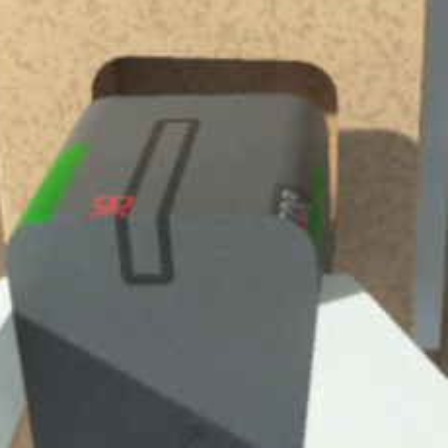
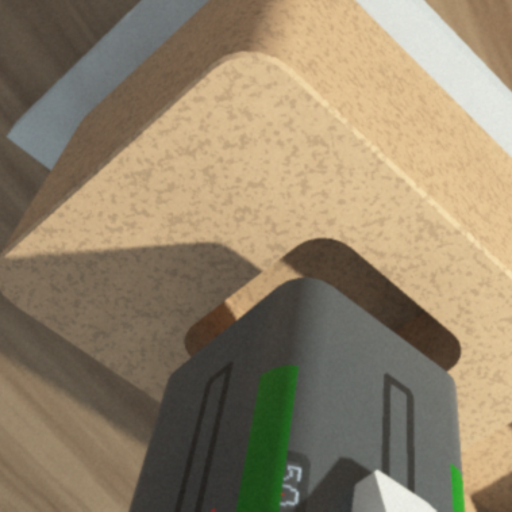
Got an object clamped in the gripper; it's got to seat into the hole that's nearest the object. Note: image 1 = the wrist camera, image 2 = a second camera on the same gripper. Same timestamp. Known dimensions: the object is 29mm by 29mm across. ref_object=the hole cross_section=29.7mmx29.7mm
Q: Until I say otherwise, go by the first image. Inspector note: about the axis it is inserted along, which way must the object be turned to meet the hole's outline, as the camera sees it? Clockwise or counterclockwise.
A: clockwise
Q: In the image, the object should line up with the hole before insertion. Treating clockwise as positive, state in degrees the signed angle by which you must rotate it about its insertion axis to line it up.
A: +3°
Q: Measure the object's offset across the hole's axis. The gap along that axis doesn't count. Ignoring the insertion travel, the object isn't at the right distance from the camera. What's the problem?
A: It's too far from the camera.
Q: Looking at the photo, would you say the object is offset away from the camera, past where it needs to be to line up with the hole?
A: Yes
